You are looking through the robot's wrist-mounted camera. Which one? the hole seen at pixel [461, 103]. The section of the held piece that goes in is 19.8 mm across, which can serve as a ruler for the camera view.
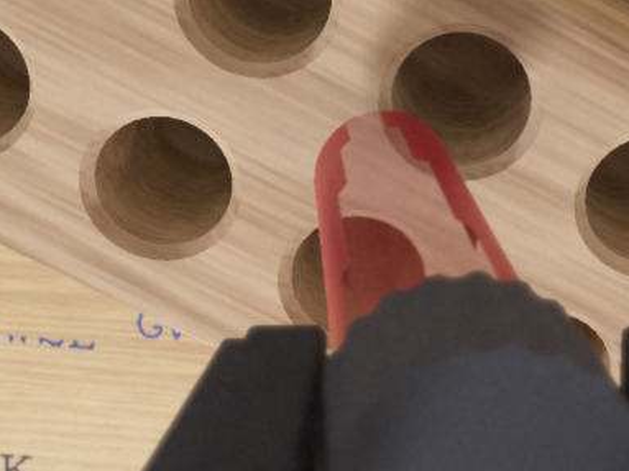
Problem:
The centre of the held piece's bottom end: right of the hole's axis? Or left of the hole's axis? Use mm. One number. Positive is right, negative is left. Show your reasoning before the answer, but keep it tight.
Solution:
Tip at (382, 175), hole at (461, 103)
Gap along the axis ≈ 8.8 mm
Pushed straight in, it lands at (387, 152)
Its miss has a component of 65.8 px left
Scale that way ≈ 6.54 px/mm
Offset = 65.8 / 6.54 = 10.1 mm
Answer: -10.1
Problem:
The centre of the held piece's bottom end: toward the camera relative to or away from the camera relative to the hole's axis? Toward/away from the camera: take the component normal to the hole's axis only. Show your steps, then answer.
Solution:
Tip at (382, 175), hole at (461, 103)
Gap along the axis ≈ 8.8 mm
Pushed straight in, it lands at (387, 152)
Its miss has a component of 59.3 px away from the camera
Scale that way ≈ 6.17 px/mm
Offset = 59.3 / 6.17 = 9.6 mm
Answer: away
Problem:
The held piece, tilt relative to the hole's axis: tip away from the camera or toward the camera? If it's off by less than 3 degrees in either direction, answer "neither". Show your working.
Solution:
Tip at (382, 175)
50 mm back along its center line: (430, 325)
If it were straight, that would be at (337, 371)
The difference has a component of 52.8 px toward the camera
At about 8.98 px/mm, that's 52.8 / 8.98 = 5.9 mm
Its rear end leans asin(5.9 / 50) = 7° that way, so its tip points away from the camera
Answer: away
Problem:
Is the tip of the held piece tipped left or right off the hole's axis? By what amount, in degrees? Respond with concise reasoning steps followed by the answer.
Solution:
Tip at (382, 175)
50 mm back along its center line: (430, 325)
If it were straight, that would be at (337, 371)
The difference has a component of 86.0 px right
At about 10.06 px/mm, that's 86.0 / 10.06 = 8.5 mm
Its rear end leans asin(8.5 / 50) = 10° that way, so its tip points left
Answer: left, 10 degrees
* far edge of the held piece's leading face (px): (375, 233)
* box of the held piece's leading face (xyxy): [320, 115, 442, 233]
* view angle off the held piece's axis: 18 degrees
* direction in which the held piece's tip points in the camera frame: [-0.18, -0.14, 0.97]
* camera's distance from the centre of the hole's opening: 16.1 cm
